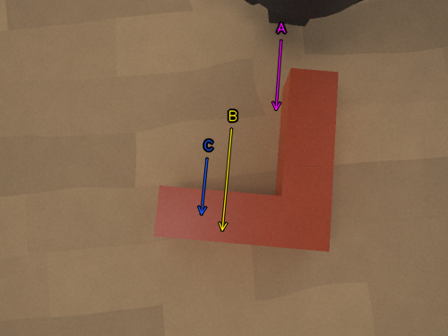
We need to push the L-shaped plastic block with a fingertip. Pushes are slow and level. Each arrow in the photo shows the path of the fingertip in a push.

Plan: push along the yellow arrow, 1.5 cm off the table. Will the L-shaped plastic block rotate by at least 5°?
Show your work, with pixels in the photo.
The push goes from [231, 128] to [222, 230].
In the photo, it goes mostly down.
The center of mass is at [270, 182].
The push's line passes left of the center of mass.
Pushing down, left of the center of mass, turns it counterclockwise.
Answer: Yes.
